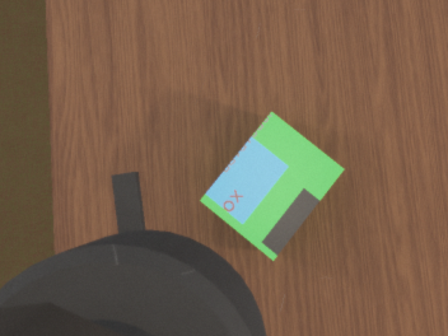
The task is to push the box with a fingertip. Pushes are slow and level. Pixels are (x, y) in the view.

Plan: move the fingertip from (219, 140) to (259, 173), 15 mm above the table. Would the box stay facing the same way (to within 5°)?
Yes.
